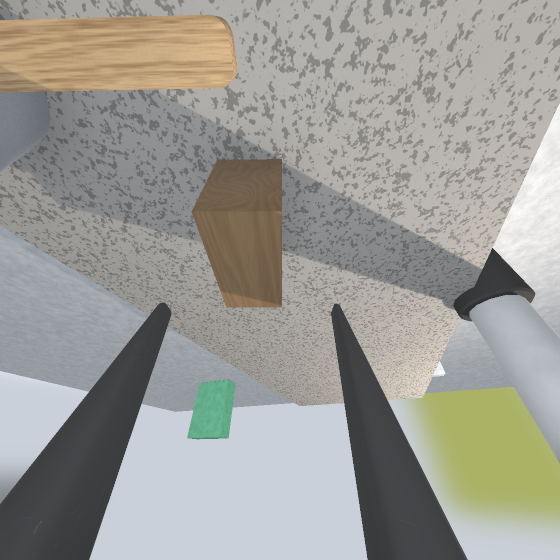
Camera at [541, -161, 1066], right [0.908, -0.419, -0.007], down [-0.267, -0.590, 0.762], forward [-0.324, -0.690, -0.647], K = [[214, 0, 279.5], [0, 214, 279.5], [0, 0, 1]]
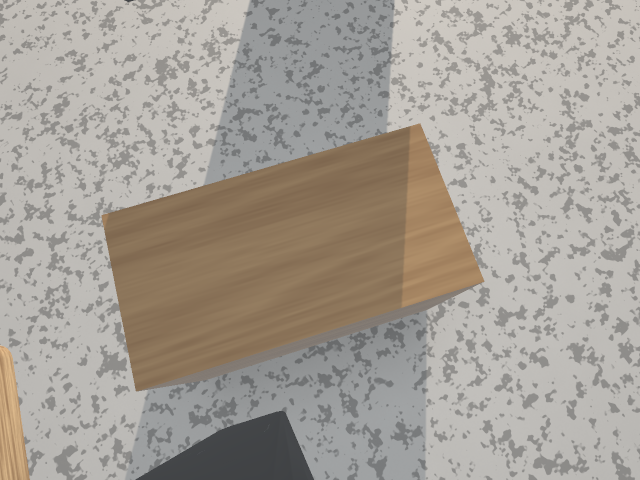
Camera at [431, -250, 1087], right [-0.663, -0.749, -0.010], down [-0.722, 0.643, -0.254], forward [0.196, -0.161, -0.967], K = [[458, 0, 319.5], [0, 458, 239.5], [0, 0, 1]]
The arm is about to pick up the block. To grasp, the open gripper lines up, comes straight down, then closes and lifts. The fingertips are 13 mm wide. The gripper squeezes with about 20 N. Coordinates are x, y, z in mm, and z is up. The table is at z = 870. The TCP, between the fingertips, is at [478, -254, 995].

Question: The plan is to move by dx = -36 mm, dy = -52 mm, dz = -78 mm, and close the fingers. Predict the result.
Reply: It's held firmly, and lifts cleanly.

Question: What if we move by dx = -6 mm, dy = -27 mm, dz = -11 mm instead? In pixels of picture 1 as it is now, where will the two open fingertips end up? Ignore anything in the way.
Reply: [196, 315] and [331, 316]

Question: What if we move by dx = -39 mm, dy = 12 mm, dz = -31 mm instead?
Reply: [130, 275] and [268, 276]

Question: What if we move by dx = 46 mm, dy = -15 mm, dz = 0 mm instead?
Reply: [245, 302] and [415, 303]

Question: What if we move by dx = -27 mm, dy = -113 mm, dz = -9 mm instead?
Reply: [236, 359] and [332, 360]

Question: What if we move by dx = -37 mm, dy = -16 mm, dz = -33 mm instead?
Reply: [164, 293] and [286, 294]

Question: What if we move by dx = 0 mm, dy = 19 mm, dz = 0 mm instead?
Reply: [141, 289] and [323, 290]

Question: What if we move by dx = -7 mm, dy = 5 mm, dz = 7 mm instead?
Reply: [148, 315] and [320, 317]
